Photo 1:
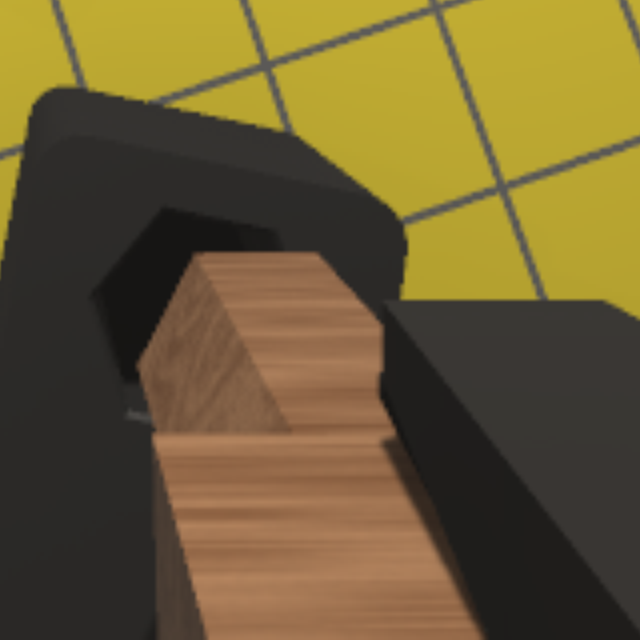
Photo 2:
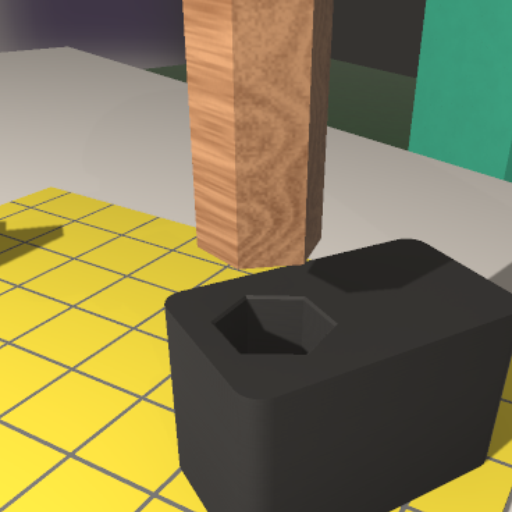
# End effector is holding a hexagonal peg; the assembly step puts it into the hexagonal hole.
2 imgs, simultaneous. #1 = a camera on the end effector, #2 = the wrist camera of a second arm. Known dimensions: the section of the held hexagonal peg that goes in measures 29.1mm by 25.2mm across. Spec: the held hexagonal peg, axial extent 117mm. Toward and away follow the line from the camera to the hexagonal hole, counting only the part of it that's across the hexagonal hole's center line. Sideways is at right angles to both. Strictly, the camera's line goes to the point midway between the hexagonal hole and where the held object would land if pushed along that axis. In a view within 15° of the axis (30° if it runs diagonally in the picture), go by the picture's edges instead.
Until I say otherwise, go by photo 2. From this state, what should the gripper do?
Roll the hexagonal peg 12° clockwise, as seen from its tail end. Shift the hexagonal peg 3.4 mm right and 2.5 mm to the near side. Then guide it straight in.
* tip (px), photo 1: (259,364)
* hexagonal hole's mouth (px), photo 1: (202,323)
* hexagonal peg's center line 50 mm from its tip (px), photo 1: (365,554)
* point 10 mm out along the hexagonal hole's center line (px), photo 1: (213,345)
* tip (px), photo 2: (260,242)
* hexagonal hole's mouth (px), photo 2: (274,322)
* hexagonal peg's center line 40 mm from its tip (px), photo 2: (260,59)
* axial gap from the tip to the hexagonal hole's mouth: 20.4 mm
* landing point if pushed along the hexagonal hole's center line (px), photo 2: (261,317)
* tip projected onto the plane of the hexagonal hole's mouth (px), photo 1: (233,315)
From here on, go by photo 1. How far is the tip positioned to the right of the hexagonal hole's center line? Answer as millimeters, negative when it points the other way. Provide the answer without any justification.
4.1
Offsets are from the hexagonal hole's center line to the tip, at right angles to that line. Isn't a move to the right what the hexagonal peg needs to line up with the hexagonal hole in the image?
No
